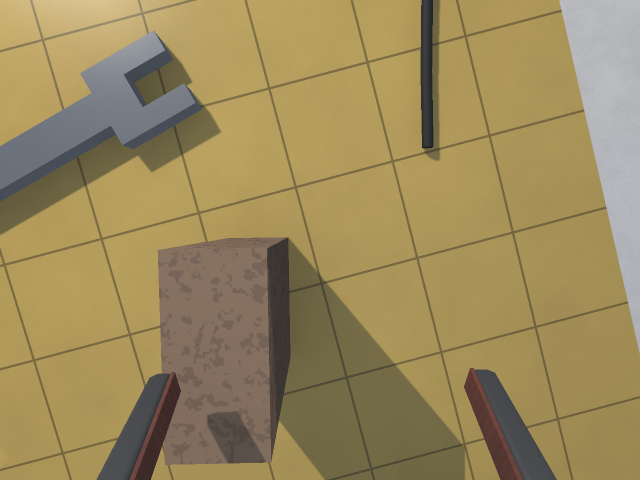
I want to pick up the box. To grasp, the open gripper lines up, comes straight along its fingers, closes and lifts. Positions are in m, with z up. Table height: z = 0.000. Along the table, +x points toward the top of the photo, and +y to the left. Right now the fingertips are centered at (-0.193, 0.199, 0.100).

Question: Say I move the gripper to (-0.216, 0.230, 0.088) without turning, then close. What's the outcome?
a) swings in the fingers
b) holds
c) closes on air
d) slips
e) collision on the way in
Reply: b

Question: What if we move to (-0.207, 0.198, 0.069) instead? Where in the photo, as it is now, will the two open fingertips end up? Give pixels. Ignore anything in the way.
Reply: (214, 382) and (433, 379)

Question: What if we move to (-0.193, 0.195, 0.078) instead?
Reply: (213, 353) and (450, 349)
